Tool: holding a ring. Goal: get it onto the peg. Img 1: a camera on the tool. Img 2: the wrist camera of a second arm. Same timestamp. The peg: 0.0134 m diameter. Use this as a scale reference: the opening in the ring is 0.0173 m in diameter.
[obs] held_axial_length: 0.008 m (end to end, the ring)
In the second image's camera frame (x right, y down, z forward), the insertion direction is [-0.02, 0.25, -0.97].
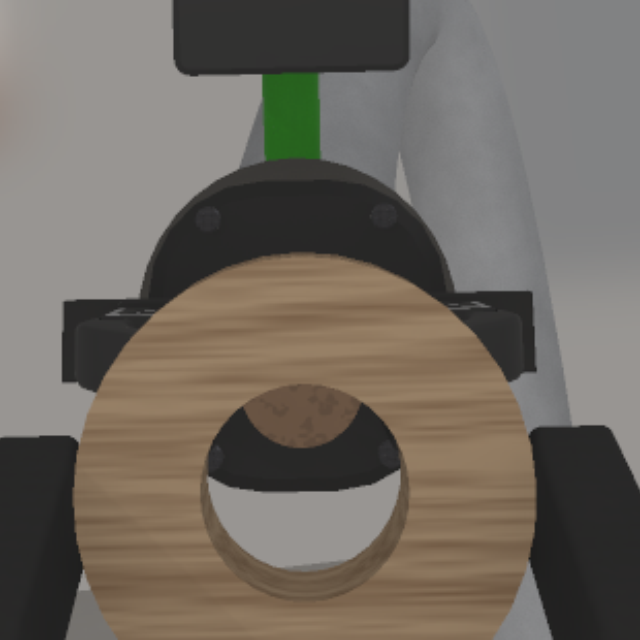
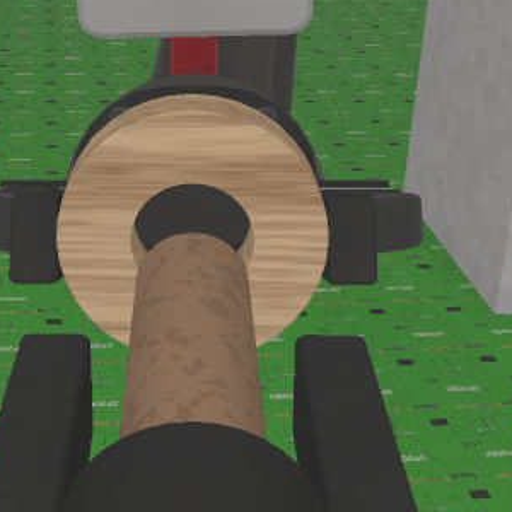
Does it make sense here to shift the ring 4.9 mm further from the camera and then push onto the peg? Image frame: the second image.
No. That move goes the wrong way. Shift the ring 4.9 mm nearer to the camera. Then push it straight on.
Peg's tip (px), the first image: [301, 383]
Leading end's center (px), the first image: [303, 469]
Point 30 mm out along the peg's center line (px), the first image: [303, 431]
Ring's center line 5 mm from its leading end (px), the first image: [304, 483]
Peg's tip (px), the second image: [192, 284]
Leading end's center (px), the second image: [192, 241]
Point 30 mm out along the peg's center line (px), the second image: [192, 181]
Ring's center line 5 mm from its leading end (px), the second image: [192, 225]
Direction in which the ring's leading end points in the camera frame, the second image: [-0.02, 0.22, -0.98]
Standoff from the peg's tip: 20.5 mm
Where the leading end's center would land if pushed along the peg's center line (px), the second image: [192, 321]
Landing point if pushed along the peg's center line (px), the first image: [302, 430]
